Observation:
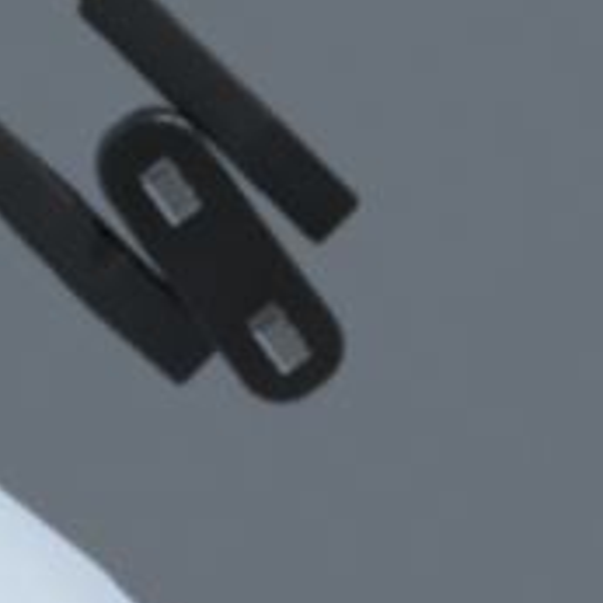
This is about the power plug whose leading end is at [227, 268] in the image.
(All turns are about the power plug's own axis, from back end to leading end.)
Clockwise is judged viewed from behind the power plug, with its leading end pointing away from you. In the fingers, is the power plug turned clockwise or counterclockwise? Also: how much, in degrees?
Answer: 9° counterclockwise

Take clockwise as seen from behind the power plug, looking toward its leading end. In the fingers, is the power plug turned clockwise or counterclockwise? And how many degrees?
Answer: 9° counterclockwise

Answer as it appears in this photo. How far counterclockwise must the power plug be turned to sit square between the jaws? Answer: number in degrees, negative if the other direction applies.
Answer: 9
